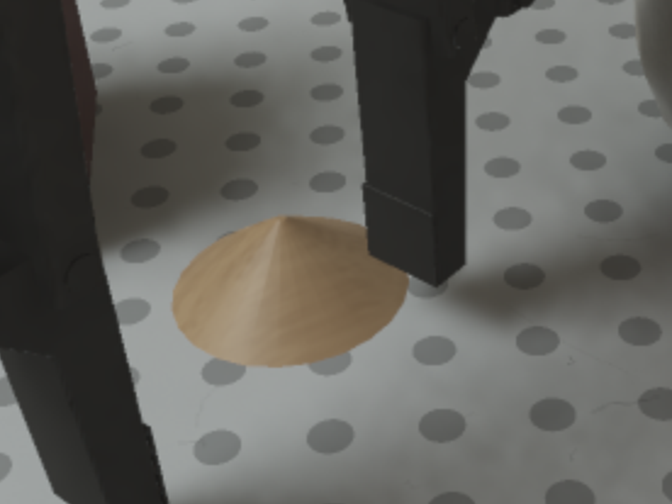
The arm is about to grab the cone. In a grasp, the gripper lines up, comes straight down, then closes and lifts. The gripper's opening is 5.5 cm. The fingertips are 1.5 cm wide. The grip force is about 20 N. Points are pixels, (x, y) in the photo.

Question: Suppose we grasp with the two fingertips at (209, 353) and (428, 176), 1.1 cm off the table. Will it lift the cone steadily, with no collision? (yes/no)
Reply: no
